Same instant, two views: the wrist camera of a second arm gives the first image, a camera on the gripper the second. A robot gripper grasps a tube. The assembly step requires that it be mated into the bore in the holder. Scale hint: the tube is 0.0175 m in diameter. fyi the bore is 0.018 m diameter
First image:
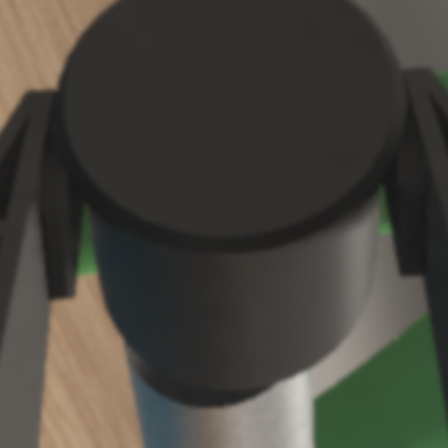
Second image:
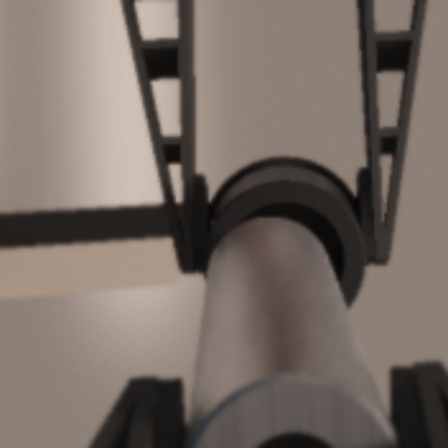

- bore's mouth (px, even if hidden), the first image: [237, 257]
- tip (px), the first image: [215, 316]
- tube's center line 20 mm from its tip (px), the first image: [226, 416]
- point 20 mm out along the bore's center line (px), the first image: [242, 368]
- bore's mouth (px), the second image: [284, 261]
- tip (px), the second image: [269, 278]
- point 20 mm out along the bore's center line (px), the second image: [285, 285]
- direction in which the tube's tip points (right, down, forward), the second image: [-0.12, -0.02, 0.99]
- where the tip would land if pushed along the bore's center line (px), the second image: [269, 265]
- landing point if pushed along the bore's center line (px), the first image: [211, 253]
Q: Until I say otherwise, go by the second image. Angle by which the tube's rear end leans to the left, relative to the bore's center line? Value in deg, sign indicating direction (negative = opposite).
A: -1
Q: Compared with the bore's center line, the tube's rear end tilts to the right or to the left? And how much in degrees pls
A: right, 1°
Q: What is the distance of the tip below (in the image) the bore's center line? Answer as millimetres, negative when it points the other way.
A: +0.6
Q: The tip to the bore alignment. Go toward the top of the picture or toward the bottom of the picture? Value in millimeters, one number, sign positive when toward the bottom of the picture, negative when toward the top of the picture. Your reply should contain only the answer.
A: -0.6
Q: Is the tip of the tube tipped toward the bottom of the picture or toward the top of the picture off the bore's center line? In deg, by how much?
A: 0°
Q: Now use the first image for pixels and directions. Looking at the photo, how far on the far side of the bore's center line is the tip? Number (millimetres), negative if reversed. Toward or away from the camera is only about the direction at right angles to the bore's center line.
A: +0.6
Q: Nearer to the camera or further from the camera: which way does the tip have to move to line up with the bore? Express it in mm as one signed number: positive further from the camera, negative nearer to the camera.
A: -0.6
